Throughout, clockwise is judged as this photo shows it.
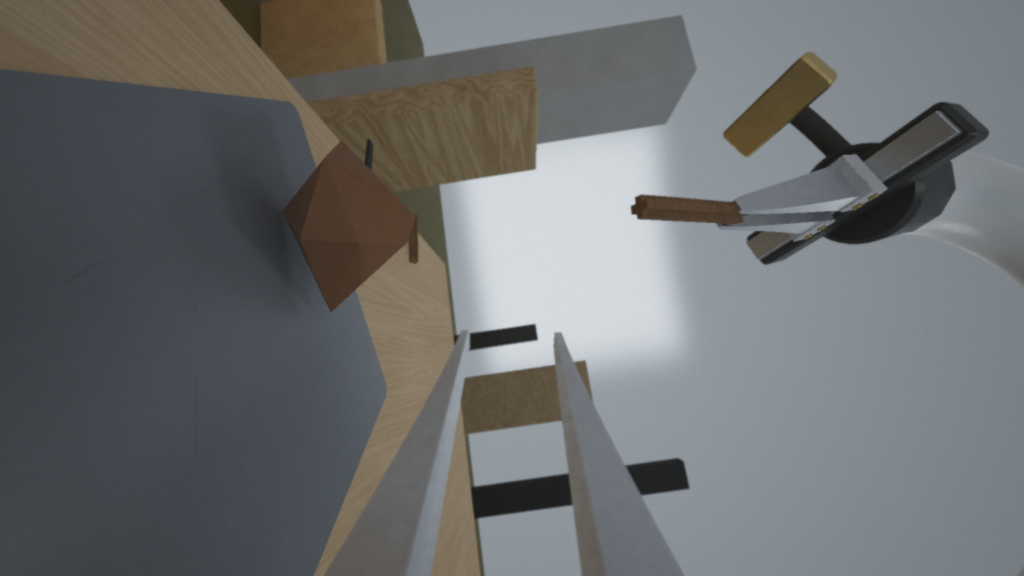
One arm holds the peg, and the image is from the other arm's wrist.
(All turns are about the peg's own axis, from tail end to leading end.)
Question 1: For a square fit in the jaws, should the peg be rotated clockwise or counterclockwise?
Counterclockwise
